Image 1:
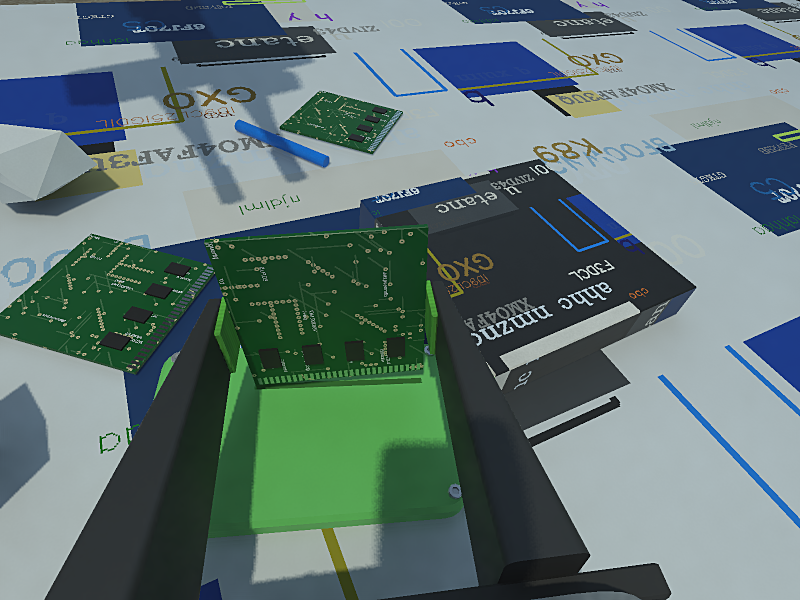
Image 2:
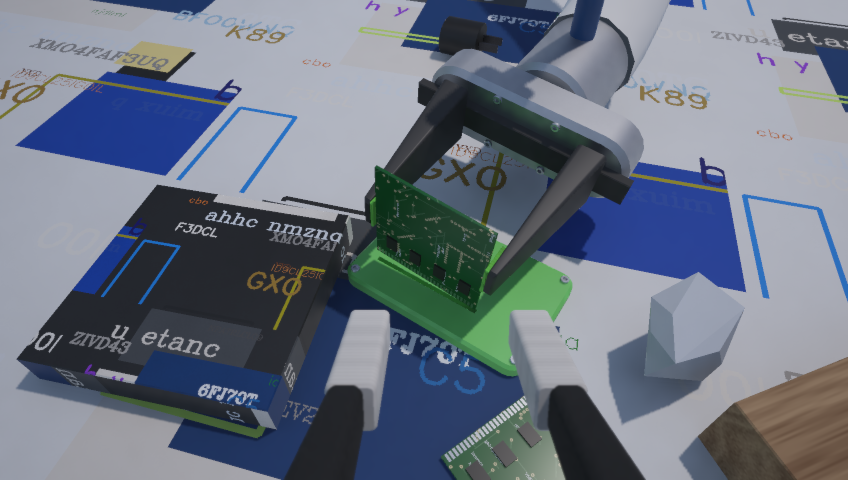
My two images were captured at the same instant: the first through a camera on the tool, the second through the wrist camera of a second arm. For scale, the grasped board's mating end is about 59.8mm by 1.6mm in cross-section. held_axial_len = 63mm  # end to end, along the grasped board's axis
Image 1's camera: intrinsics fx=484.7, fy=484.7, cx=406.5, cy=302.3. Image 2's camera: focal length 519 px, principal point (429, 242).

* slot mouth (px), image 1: (340, 383)
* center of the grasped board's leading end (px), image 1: (340, 375)
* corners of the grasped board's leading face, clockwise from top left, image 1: (259, 381), (419, 366), (420, 370), (258, 385)
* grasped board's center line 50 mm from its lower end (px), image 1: (323, 269)
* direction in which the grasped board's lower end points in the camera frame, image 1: [0.00, 0.72, 0.70]
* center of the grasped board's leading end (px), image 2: (425, 277)
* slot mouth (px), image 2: (425, 283)
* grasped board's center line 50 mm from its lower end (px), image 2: (431, 218)
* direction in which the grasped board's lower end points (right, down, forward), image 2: [-0.06, 0.57, 0.82]
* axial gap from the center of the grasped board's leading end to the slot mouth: 4.8 mm
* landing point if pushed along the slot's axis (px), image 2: (425, 283)
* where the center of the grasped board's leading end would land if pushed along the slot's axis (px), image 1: (340, 383)
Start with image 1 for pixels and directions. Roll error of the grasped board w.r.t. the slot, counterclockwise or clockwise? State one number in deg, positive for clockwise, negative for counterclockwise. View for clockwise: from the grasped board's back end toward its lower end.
0
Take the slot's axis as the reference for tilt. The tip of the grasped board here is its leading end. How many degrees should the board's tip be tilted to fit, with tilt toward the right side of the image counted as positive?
-6°
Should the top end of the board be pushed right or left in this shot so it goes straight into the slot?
Right.
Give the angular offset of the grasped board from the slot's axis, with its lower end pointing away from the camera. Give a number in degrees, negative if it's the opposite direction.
-4
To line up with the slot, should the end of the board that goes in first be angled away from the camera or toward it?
away
